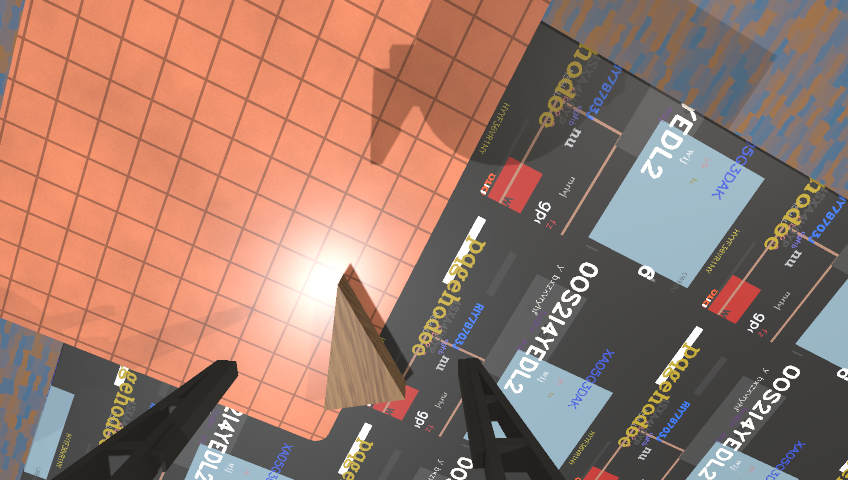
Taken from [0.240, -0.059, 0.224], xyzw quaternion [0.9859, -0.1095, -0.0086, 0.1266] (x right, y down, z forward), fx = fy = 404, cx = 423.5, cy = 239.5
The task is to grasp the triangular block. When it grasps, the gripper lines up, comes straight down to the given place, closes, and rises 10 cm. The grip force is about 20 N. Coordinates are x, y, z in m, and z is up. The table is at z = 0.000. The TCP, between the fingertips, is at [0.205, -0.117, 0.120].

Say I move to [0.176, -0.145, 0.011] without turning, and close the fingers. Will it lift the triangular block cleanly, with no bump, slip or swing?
Yes.
